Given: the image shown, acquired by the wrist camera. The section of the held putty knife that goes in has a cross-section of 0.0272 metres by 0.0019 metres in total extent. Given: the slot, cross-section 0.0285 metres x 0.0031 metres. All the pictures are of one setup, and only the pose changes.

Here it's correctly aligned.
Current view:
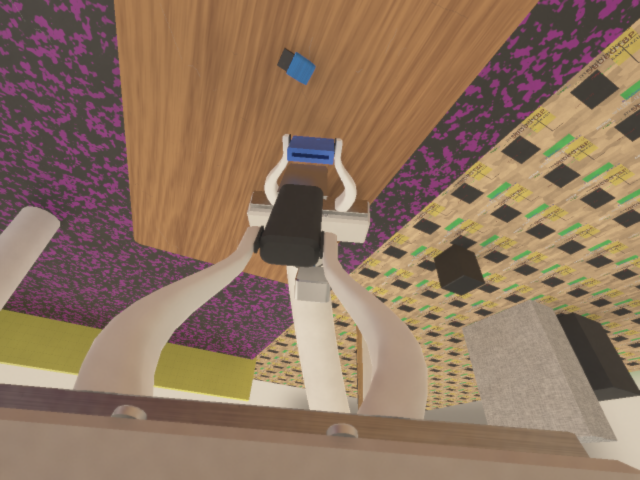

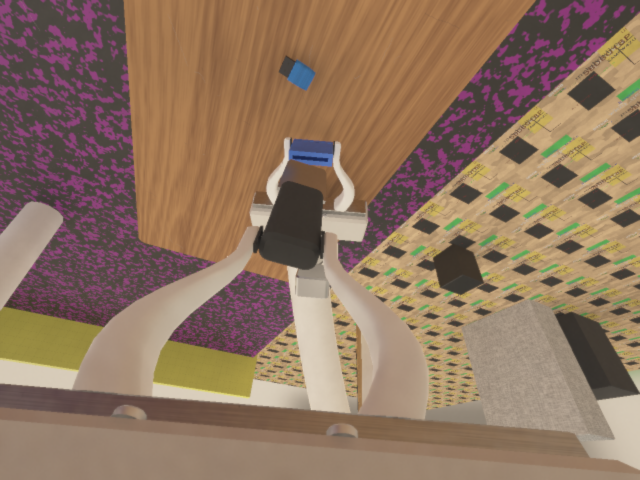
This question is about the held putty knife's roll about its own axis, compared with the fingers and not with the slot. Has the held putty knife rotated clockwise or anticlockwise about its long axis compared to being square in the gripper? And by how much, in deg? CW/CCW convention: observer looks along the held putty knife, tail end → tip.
Clockwise, 13.2 deg
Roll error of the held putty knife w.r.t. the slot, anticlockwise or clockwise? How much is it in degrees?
Clockwise, 13.2 deg
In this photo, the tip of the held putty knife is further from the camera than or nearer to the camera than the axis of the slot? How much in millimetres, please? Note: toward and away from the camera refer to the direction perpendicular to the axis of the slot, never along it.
Nearer, 5.4 mm
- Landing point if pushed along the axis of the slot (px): [310, 151]
